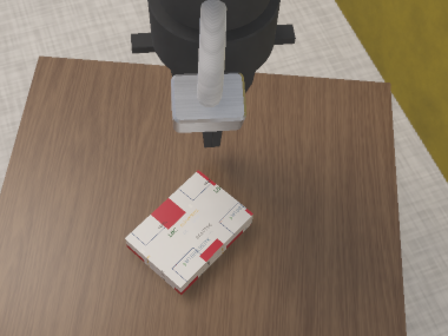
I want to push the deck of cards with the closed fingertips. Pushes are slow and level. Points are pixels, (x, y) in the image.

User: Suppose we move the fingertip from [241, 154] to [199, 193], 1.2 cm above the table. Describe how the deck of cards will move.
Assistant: It slides, and turns counterclockwise by about 10° (seen from above).
